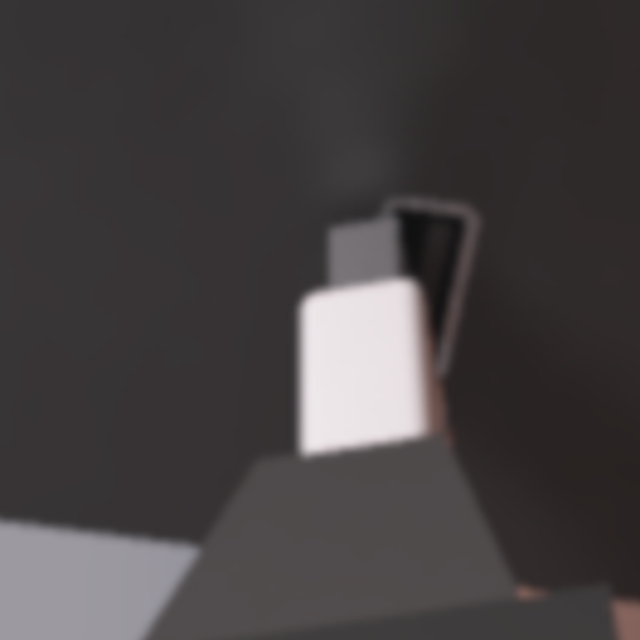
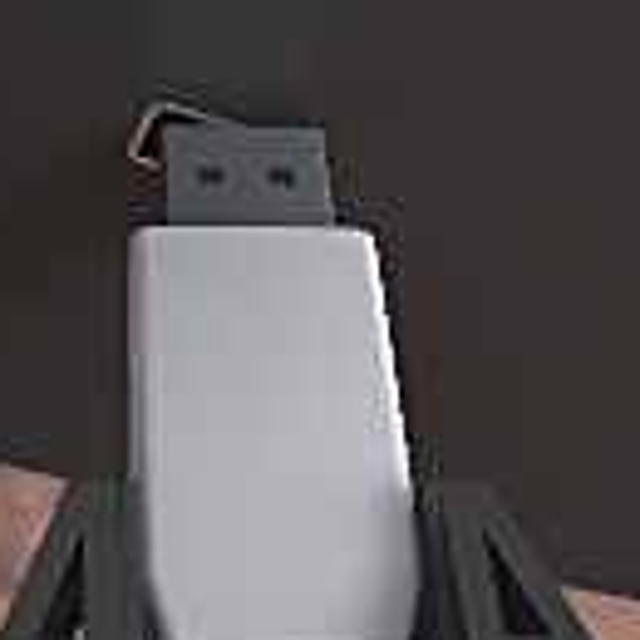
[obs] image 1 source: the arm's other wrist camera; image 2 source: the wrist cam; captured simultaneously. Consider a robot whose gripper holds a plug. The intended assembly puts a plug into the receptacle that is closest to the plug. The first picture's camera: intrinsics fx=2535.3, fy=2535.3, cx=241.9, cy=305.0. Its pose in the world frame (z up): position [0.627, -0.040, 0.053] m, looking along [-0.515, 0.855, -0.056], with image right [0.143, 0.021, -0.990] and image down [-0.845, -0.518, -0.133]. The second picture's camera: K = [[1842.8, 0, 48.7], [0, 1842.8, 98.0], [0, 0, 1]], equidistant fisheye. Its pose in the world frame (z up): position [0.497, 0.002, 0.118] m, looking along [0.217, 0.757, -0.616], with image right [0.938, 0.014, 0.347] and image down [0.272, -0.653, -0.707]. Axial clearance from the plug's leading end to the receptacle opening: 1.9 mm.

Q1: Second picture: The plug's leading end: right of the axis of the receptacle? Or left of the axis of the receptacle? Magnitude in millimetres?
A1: Right, 1 mm
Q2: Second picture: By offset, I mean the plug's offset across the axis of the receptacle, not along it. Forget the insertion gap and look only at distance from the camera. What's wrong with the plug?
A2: Too close to the camera.
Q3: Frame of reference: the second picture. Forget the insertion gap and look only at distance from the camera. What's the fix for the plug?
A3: Move it away from the camera.
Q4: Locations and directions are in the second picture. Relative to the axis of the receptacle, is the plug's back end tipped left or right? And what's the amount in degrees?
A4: 0°
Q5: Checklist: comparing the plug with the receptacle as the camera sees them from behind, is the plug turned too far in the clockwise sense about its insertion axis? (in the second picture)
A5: No
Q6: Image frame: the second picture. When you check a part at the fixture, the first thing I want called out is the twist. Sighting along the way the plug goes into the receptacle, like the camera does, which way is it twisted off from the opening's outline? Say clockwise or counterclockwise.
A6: counterclockwise
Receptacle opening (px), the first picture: (414,291)
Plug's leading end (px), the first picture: (378,298)
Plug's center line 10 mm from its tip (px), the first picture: (382,380)
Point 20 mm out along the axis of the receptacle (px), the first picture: (427,460)
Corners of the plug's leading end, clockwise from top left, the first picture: (328,227), (396,215), (426,368), (360,378)
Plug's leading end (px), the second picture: (238,146)
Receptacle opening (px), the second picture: (222,153)
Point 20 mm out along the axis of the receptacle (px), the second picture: (237,347)
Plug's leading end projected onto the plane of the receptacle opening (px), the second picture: (237,130)
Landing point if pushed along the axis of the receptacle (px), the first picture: (377,284)
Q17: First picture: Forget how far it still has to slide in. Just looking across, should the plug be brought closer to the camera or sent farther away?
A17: farther away
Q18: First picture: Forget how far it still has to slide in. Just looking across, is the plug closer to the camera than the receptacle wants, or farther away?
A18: closer
